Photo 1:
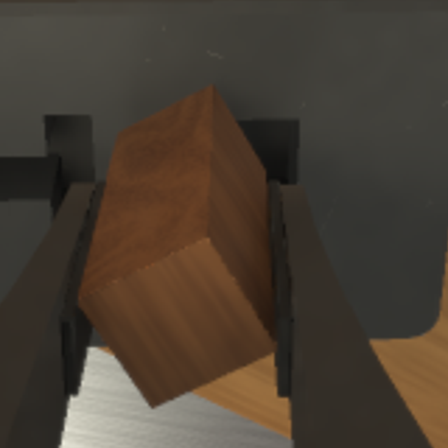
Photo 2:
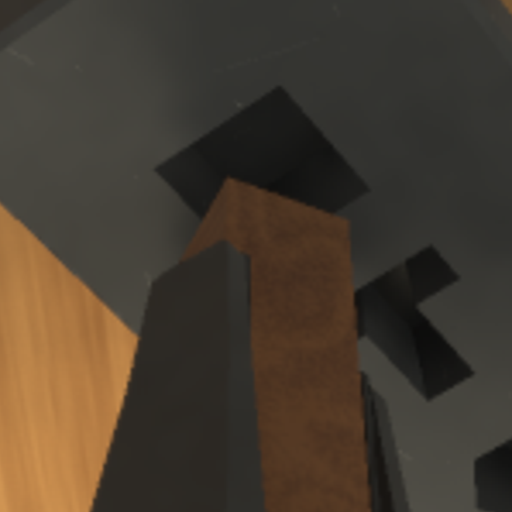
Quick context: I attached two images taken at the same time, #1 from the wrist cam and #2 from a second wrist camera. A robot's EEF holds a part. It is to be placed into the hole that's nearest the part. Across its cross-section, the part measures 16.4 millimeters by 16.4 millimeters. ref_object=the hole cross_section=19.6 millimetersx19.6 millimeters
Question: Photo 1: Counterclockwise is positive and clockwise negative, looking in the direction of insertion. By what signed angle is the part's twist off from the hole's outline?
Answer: +29.1°
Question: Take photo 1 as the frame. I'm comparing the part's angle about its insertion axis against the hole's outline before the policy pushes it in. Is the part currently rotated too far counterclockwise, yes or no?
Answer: Yes.
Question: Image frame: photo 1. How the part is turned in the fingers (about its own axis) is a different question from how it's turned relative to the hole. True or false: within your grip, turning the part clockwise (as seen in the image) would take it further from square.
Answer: False
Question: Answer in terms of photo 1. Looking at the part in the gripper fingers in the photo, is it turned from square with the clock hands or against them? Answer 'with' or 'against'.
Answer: against
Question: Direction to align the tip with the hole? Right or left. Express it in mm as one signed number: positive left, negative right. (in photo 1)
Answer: -6.4
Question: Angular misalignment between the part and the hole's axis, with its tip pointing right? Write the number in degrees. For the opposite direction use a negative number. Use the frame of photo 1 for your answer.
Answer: 2.2
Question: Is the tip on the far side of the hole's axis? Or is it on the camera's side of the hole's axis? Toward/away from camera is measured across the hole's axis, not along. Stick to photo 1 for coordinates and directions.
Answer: Camera's side
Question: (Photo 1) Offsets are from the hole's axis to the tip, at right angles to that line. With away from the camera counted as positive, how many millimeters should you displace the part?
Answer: 5.6 mm
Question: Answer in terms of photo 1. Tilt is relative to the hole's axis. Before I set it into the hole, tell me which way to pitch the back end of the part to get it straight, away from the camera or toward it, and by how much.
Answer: Away from the camera by 5.8°
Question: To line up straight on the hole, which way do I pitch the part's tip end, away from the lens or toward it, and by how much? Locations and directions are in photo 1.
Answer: Toward the lens, 5.8°
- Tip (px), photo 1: [192, 151]
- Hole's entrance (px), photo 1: [235, 174]
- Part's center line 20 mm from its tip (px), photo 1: [187, 217]
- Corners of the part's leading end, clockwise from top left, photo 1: [117, 132], [213, 83], [265, 171], [172, 217]
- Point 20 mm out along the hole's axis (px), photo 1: [242, 253]
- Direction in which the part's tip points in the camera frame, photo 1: [0.00, -0.33, 0.94]
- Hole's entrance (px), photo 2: [263, 179]
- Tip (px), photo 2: [260, 243]
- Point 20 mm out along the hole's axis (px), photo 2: [272, 286]
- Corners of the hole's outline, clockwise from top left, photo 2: [153, 168], [280, 84], [371, 189], [247, 268]
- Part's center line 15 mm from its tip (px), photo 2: [259, 335]
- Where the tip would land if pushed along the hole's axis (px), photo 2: [260, 235]
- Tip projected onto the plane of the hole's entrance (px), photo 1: [192, 145]
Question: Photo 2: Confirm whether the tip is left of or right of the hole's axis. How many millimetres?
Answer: 0.9 mm left
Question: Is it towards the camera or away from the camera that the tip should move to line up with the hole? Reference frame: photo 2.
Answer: Towards
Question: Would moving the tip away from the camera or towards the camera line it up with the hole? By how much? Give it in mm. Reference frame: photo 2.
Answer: 8.5 mm towards
